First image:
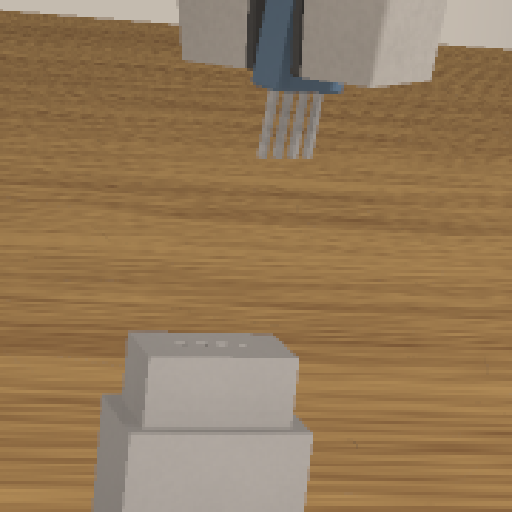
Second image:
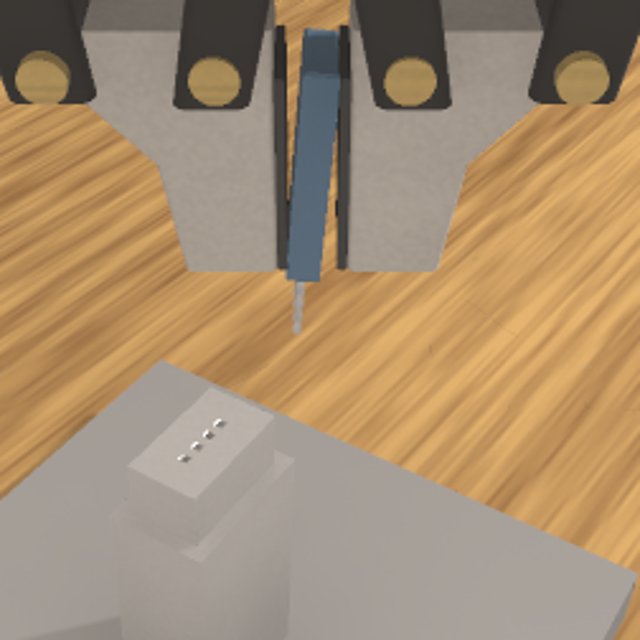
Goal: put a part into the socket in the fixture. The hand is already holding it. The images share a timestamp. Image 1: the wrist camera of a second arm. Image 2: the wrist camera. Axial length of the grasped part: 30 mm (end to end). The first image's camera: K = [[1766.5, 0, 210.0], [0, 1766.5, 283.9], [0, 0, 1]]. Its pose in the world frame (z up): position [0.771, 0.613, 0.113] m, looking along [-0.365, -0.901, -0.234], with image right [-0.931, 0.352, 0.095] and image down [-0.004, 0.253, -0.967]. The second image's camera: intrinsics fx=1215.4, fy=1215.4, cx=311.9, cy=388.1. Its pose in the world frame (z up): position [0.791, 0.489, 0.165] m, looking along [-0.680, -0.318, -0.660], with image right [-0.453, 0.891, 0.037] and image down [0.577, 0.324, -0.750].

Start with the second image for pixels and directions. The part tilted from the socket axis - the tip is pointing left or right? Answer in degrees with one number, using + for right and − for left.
-3
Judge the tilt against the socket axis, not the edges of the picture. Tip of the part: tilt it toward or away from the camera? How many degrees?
Away, 3°
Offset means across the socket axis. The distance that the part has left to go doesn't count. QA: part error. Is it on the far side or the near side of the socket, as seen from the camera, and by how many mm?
Near side, 4.7 mm
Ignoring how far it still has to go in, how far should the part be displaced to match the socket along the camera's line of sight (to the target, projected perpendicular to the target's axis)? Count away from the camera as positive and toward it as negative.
+4.7 mm
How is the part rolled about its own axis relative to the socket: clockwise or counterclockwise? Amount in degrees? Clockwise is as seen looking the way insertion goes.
32° counterclockwise
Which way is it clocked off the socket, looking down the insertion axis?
Counterclockwise
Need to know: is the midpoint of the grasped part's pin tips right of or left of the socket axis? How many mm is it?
11.0 mm right
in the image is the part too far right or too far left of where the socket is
too far right
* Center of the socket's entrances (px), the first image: [212, 344]
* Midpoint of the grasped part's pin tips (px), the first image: [284, 158]
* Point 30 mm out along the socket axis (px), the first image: [238, 88]
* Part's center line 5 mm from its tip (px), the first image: [293, 112]
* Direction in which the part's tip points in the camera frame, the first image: [-0.17, 0.96, 0.22]
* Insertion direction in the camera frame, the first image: [-0.10, 0.97, 0.23]
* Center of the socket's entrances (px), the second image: [203, 440]
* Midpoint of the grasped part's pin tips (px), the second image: [296, 311]
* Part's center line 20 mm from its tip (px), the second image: [312, 148]
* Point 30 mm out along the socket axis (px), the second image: [197, 244]
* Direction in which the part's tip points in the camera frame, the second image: [-0.09, 0.78, 0.61]
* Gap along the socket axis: 24.4 mm
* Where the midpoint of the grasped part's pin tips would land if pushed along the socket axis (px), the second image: [291, 466]
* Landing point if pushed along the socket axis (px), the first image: [261, 375]
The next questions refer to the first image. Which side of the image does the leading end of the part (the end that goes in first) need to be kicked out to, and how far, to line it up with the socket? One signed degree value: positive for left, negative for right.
-4°
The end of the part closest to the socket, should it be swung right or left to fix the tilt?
It should be swung right.
